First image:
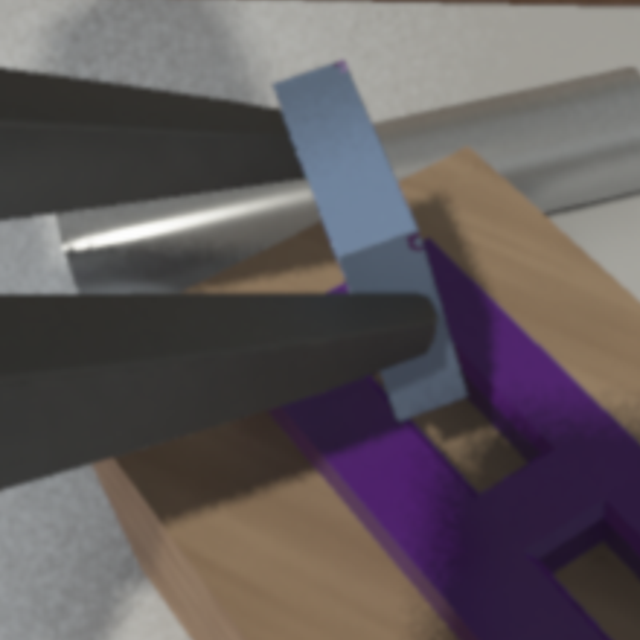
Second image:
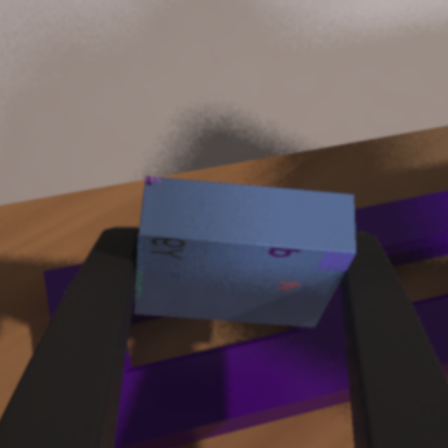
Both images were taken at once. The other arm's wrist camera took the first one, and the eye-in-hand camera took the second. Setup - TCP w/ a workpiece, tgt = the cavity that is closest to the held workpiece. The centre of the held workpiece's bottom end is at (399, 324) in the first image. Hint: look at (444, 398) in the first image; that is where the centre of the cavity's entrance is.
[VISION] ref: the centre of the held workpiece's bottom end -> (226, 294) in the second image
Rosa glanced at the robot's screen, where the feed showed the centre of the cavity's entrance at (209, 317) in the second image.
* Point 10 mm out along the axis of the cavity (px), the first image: (437, 346)
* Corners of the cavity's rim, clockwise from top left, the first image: (353, 350), (414, 316), (541, 447), (477, 486)
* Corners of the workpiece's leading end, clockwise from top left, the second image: (140, 262), (314, 276), (314, 327), (134, 314)
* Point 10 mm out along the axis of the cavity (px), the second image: (212, 290)
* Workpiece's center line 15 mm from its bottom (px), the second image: (237, 255)
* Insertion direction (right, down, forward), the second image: [-0.10, 0.65, 0.76]
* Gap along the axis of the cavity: 1.78 cm
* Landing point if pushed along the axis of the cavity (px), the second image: (218, 343)
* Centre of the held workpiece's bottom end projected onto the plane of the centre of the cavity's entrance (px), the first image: (415, 418)
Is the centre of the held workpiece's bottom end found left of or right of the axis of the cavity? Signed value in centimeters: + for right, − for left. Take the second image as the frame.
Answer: 0.23
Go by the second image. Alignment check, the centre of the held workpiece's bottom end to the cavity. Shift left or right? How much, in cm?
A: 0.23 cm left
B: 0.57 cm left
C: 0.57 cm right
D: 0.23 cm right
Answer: A
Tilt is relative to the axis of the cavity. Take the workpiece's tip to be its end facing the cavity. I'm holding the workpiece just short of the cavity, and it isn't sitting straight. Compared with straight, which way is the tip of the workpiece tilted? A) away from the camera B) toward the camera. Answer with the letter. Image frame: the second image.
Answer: A
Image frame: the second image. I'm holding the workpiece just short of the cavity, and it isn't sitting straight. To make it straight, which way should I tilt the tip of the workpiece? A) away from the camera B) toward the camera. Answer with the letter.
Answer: B
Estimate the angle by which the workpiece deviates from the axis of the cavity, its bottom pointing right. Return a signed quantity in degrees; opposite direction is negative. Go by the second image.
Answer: -2
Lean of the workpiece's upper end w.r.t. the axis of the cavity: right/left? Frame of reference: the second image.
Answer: Right
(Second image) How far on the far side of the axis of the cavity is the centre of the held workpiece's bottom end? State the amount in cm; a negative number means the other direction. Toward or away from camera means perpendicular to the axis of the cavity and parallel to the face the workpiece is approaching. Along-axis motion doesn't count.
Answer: -0.44
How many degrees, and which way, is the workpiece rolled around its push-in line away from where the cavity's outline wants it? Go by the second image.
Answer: 17° clockwise.
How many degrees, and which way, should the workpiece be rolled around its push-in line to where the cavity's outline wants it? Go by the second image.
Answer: 17° counterclockwise.
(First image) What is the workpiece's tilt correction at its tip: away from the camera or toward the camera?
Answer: The tip needs 3° toward the camera.
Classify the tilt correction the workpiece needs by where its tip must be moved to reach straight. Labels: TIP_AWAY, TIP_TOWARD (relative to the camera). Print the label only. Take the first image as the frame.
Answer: TIP_TOWARD
